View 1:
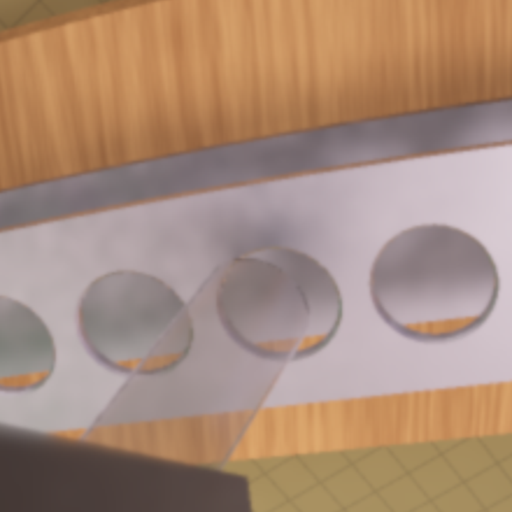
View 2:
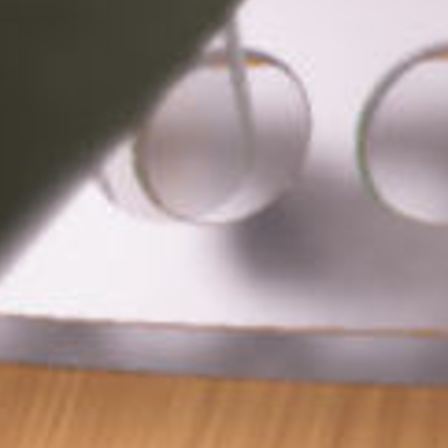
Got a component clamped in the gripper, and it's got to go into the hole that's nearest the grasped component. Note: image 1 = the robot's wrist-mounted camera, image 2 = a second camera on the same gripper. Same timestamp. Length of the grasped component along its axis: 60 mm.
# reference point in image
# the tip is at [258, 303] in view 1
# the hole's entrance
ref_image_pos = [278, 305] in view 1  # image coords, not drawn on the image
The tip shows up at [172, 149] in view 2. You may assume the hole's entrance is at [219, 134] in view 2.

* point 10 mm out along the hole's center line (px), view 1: [271, 332]
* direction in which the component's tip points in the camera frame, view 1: [0.48, -0.62, 0.62]
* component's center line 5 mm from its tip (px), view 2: [167, 129]
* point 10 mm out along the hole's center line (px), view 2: [187, 101]
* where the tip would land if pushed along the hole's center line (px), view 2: [214, 188]
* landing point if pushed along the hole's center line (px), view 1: [269, 271]
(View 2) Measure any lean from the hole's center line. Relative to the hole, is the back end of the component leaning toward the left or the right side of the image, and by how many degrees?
Toward the right side, 16 degrees
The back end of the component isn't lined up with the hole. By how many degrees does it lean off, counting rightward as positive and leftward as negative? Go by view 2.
+16°
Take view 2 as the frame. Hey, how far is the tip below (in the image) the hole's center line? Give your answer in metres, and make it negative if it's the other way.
+0.0065
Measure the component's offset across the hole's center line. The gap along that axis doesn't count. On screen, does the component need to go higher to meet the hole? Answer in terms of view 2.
Yes
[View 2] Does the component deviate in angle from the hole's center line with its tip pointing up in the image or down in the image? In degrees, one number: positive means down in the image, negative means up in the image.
+2
